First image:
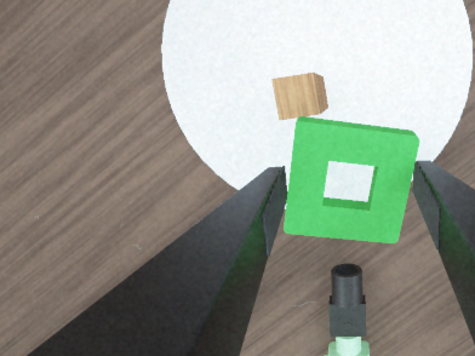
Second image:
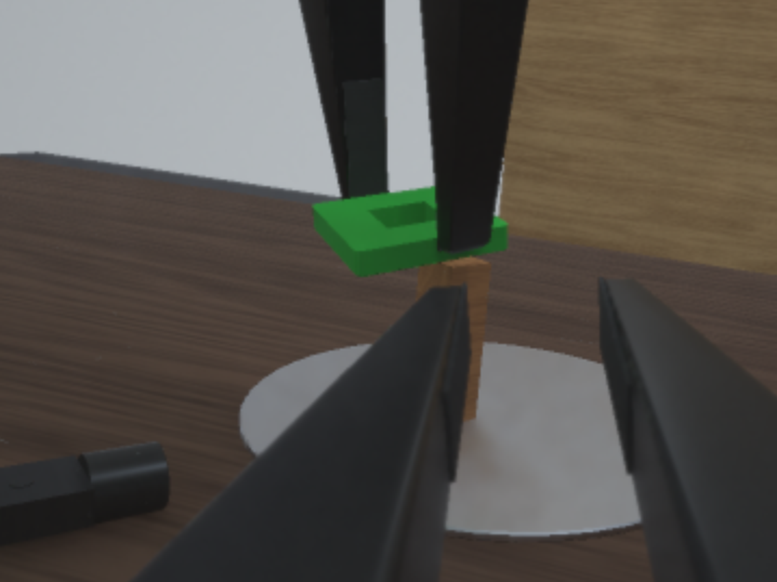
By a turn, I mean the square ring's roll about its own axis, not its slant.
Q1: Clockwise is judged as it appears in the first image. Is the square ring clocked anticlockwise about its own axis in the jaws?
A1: No
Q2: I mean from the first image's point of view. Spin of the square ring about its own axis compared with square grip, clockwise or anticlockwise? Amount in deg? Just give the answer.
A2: Clockwise, 11°
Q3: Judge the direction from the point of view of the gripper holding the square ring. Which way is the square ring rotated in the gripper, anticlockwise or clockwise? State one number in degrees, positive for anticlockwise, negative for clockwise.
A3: -11
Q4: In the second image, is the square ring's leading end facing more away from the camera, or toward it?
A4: Away
